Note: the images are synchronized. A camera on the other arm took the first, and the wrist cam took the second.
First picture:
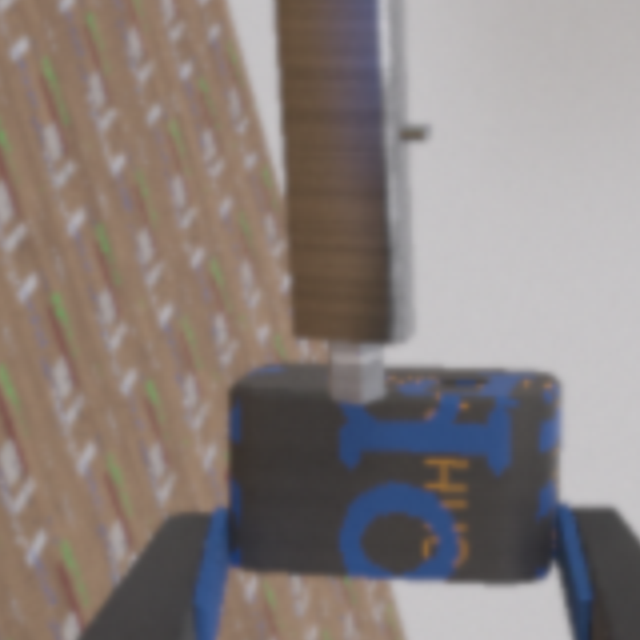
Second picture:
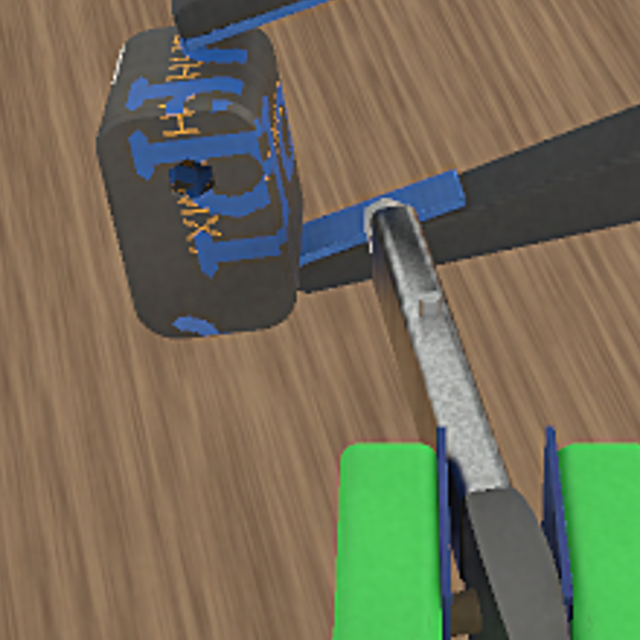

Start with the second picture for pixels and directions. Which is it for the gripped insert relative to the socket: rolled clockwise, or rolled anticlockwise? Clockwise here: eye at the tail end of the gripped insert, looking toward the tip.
Clockwise

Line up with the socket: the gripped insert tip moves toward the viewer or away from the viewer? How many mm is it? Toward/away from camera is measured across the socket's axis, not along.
1 mm toward

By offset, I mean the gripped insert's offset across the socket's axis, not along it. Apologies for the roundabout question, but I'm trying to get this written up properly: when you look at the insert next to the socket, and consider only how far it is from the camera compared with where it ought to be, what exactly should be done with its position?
Move it closer to the camera

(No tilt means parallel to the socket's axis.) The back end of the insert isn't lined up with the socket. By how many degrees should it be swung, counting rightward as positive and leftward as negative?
-11°

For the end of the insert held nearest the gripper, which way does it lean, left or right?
right

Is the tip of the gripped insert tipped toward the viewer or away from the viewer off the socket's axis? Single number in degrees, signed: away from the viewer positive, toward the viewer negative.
2

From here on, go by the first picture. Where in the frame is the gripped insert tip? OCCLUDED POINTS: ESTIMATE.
(356, 394)

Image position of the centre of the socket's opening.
(461, 381)

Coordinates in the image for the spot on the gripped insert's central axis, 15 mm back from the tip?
(348, 207)

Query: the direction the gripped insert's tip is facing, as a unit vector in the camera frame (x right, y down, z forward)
[0.04, 0.91, 0.40]

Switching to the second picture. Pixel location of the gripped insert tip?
(384, 215)

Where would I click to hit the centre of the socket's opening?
(191, 180)

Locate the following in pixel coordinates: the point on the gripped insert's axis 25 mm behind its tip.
(439, 388)

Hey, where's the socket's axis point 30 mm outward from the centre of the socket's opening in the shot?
(151, 396)

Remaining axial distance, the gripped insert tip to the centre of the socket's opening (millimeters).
2 mm

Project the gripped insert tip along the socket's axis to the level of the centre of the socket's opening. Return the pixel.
(384, 206)

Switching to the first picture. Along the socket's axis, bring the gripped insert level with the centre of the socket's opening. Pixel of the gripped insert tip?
(356, 414)

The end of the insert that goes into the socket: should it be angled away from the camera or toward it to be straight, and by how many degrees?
Toward the camera, 11°

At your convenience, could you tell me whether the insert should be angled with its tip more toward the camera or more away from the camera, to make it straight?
Toward
